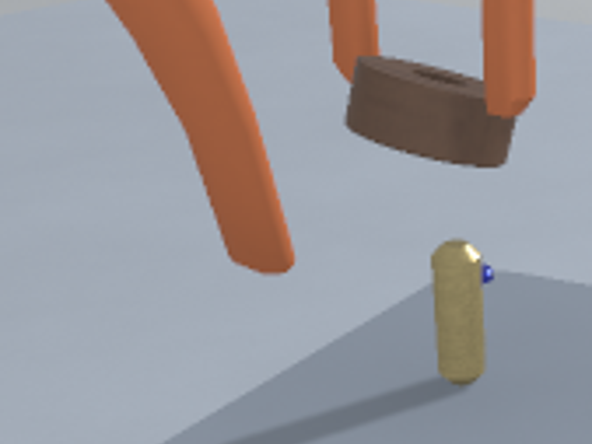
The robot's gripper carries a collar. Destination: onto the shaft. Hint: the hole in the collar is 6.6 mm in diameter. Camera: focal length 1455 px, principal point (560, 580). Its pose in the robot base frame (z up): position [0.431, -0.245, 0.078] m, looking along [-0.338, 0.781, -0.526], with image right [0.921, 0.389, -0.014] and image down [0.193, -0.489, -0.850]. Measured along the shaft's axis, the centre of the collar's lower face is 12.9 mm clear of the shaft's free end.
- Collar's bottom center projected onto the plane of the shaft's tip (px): (432, 253)
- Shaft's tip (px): (455, 243)
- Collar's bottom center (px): (425, 144)
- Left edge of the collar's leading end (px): (344, 124)
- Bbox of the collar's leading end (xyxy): [344, 120, 505, 168]

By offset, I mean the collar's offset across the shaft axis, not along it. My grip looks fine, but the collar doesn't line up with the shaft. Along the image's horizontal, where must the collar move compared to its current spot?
To the right of it.

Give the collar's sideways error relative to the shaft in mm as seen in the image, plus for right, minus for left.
-2.8 mm
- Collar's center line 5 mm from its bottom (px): (434, 99)

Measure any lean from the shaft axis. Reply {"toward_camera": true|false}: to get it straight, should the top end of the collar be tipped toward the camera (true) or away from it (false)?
{"toward_camera": true}

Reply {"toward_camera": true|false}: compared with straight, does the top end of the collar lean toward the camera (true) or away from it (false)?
{"toward_camera": false}

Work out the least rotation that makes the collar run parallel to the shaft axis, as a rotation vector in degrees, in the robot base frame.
[12, -11, 0]
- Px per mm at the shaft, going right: 8.3

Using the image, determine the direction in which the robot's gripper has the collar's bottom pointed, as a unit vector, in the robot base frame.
[-0.19, -0.21, -0.96]

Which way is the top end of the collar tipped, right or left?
It's tipped right.

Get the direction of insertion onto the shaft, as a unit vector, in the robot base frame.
[0.00, 0.00, -1.00]

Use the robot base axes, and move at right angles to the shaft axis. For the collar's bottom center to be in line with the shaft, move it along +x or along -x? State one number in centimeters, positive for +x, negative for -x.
0.11
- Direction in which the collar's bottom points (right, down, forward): [-0.24, 0.88, 0.41]
